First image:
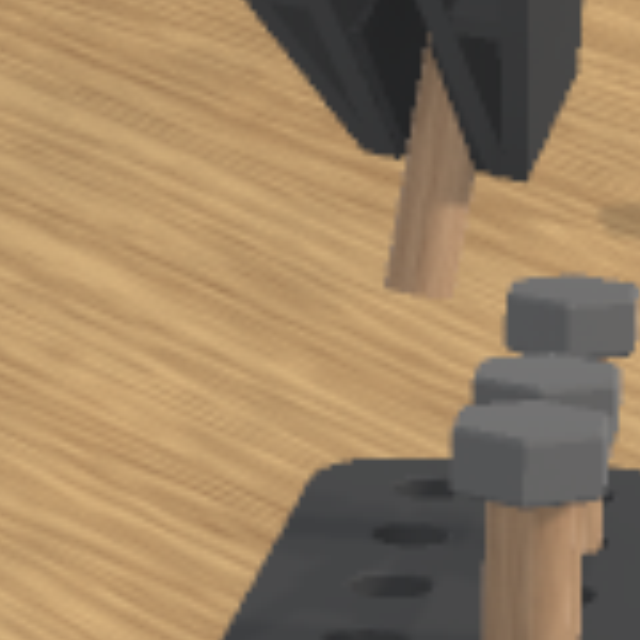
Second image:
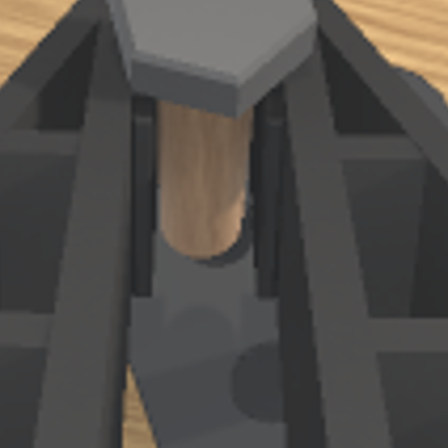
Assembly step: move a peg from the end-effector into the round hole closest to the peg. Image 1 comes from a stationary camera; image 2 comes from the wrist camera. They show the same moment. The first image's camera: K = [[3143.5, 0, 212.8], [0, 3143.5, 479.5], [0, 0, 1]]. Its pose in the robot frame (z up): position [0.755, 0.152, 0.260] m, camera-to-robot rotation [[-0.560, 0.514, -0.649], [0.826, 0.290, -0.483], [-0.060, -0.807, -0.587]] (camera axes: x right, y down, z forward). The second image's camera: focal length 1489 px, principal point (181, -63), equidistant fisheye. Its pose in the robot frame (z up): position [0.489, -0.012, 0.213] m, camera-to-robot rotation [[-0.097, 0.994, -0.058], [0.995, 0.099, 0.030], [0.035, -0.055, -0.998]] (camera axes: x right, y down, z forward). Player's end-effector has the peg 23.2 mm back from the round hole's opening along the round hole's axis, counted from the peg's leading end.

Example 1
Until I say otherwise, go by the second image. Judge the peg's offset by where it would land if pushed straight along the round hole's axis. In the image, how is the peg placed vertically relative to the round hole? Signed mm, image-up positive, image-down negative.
-4.0 mm
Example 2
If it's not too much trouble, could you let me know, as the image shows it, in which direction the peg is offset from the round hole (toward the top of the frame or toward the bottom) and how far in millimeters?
Toward the bottom of the frame, 4.0 mm
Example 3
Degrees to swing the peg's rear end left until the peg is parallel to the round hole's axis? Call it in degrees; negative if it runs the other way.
+5.0
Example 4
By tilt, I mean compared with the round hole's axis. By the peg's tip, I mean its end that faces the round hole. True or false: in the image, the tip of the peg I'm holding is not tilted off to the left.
False
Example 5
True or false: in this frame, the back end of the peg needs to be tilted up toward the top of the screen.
False
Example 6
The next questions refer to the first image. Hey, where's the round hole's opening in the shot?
(429, 487)
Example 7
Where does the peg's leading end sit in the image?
(418, 293)
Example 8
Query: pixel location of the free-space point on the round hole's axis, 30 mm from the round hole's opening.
(434, 226)
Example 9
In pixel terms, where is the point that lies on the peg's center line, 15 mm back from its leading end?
(441, 158)
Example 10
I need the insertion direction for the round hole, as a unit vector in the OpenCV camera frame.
[0.00, 0.96, 0.27]
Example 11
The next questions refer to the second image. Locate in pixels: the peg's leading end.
(200, 220)
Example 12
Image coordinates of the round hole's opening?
(215, 227)
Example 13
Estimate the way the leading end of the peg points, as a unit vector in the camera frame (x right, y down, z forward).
[0.00, 0.55, 0.84]
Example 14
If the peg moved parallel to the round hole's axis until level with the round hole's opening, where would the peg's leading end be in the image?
(215, 262)
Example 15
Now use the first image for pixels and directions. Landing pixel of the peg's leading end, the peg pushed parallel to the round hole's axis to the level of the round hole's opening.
(414, 496)
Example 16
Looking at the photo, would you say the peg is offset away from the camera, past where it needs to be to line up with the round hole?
No
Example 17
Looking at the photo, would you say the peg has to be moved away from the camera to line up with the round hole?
Yes
